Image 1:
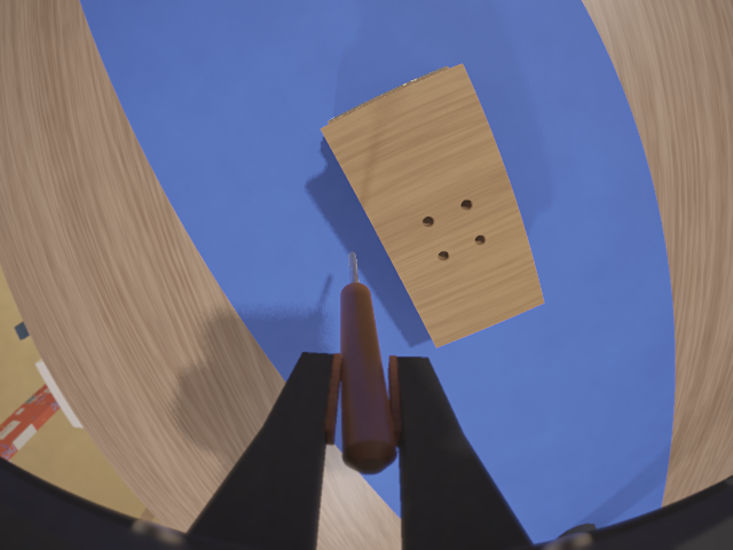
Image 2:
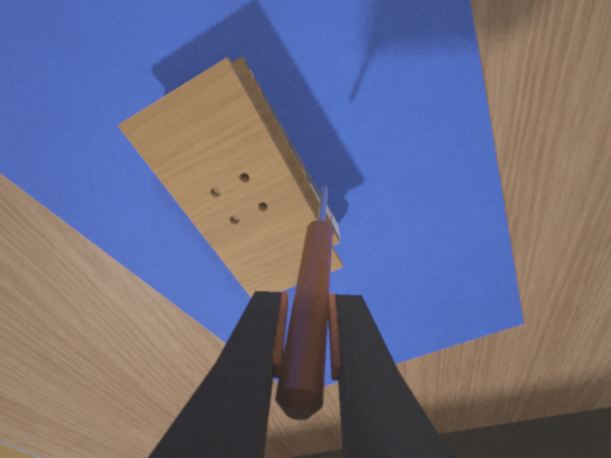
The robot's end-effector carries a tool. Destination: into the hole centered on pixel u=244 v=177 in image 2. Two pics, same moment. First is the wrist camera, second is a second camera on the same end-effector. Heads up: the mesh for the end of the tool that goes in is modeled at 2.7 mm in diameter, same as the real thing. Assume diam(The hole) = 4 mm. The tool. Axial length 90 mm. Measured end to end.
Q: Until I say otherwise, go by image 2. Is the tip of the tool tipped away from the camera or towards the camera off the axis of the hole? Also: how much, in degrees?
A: Towards, 5°

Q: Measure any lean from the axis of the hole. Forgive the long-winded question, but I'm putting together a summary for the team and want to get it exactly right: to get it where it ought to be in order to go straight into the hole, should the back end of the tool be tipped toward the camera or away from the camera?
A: Toward

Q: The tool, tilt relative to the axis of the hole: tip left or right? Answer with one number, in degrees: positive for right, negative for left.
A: +3

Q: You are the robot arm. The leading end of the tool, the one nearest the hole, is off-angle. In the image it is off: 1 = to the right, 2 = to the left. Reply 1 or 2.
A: 1

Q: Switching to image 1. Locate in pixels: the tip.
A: (351,251)

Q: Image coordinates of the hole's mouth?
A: (443,256)

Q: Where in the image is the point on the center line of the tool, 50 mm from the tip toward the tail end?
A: (358,326)

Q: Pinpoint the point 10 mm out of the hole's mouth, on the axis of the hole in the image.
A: (448,269)

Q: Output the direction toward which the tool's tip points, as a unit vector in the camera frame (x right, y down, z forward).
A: [-0.07, -0.42, 0.91]

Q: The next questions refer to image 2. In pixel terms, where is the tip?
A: (325,185)

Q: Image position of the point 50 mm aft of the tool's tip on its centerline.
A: (315,262)

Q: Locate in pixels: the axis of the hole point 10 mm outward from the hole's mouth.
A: (239,186)

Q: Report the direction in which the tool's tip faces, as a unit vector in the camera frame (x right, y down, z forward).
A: [0.10, -0.54, 0.83]

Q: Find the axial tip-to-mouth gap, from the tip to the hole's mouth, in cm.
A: 0.17 cm

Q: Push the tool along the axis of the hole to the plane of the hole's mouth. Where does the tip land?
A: (325,183)

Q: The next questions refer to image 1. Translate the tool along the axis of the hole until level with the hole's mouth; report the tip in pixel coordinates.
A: (352,249)

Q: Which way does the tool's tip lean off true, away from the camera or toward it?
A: Away

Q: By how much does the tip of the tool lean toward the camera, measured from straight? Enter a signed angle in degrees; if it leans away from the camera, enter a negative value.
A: -3°

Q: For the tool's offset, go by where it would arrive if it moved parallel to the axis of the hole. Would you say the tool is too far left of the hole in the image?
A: Yes
